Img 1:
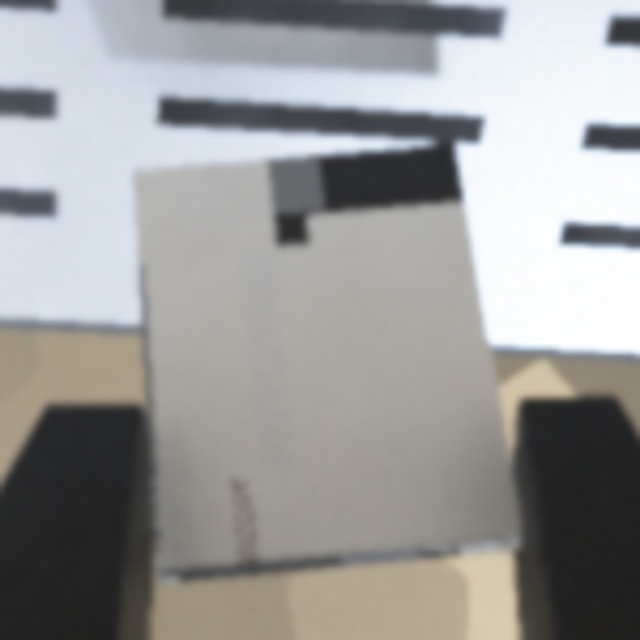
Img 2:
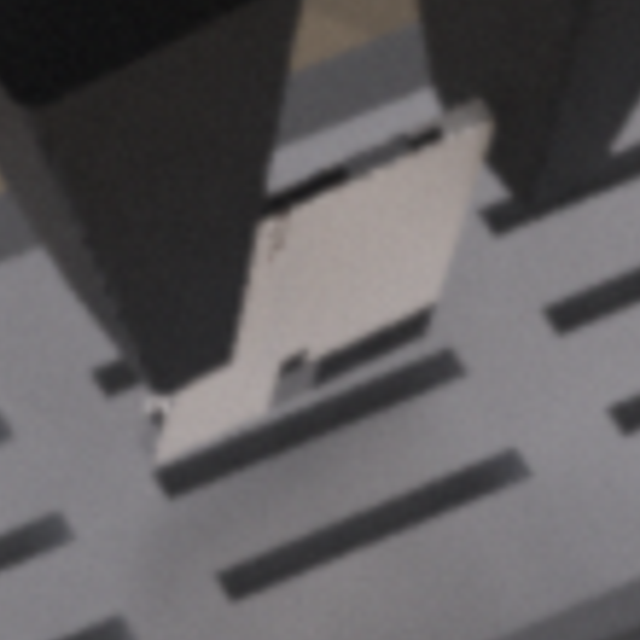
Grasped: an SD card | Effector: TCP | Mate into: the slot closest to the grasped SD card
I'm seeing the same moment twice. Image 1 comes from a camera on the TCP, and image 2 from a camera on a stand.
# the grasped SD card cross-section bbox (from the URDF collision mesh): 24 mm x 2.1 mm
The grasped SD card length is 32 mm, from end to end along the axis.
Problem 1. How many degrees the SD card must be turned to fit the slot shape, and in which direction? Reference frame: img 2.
6° clockwise
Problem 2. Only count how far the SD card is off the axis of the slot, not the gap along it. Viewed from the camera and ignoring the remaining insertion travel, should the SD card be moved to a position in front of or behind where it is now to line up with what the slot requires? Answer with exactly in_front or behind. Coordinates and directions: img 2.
behind
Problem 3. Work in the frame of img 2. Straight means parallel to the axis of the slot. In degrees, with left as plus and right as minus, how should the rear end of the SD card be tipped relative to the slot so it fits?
+10°
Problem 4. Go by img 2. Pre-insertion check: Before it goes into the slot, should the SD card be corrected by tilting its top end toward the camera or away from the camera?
Its top end should be tilted 8° away from the camera.
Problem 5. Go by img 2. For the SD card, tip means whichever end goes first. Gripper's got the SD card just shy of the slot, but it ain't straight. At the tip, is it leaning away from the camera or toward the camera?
Away
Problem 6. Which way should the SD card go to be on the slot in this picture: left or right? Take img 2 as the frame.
right
